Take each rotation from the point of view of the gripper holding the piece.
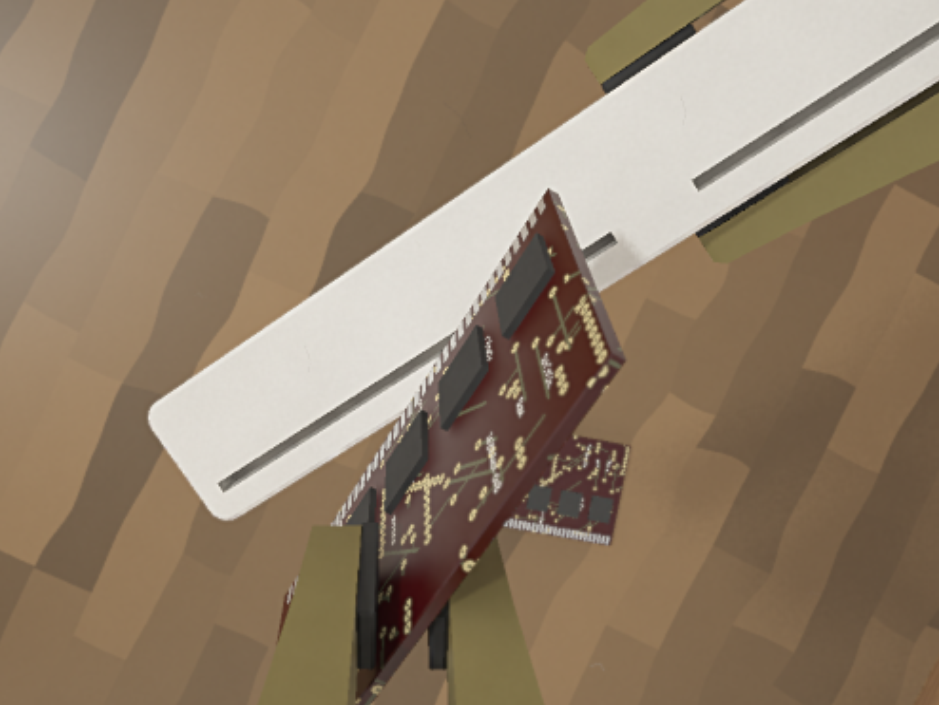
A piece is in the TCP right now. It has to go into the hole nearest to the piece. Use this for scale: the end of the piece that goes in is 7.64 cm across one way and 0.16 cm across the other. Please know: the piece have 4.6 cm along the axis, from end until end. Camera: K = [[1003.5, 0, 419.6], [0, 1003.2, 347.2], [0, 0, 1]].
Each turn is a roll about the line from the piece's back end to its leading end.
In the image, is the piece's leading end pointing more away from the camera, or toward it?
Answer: Away
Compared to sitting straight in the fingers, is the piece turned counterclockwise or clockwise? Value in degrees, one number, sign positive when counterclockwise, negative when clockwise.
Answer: -28.5
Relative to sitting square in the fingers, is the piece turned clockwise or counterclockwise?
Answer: Clockwise
